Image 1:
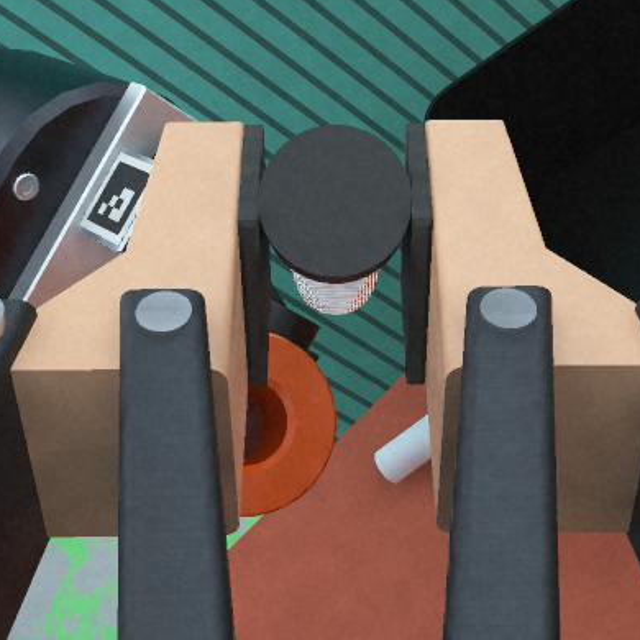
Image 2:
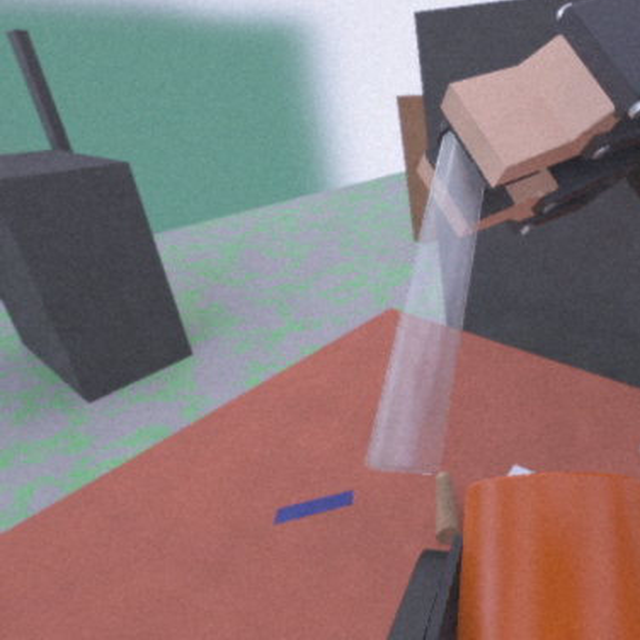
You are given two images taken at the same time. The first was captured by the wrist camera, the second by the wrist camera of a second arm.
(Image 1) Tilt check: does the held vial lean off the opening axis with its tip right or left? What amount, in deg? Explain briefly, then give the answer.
Tip at [335, 274]
50 mm back along its center line: [335, 234]
If it were straight, that would be at [404, 221]
The difference has a component of 68.4 px left
At about 8.99 px/mm, that's 68.4 / 8.99 = 7.6 mm
Its back end leans asin(7.6 / 50) = 9° that way, so its tip points right
Final answer: 9° right
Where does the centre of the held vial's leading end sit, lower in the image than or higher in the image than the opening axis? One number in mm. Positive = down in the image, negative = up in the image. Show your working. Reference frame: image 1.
Tip at [335, 274], opening at [245, 422]
Gap along the axis ≈ 3.1 mm
Pushed straight in, it lands at [332, 277]
Its miss has a component of 145.6 px up in the image
Scale that way ≈ 6.99 px/mm
Offset = 145.6 / 6.99 = 20.8 mm
Final answer: -20.8
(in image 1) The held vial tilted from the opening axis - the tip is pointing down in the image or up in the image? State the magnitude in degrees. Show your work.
Tip at [335, 274]
50 mm back along its center line: [335, 234]
If it were straight, that would be at [404, 221]
The difference has a component of 13.6 px down in the image
At about 9.03 px/mm, that's 13.6 / 9.03 = 1.5 mm
Its back end leans asin(1.5 / 50) = 2° that way, so its tip points up in the image
Final answer: 2° up
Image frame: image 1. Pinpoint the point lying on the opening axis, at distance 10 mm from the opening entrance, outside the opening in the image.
[252, 420]
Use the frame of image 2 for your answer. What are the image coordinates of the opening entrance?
[553, 487]
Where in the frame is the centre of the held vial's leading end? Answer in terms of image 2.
[401, 471]
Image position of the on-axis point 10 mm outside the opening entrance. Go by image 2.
[550, 417]
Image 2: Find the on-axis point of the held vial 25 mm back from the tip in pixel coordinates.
[431, 320]
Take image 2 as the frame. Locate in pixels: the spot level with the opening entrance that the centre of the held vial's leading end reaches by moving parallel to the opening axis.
[398, 494]
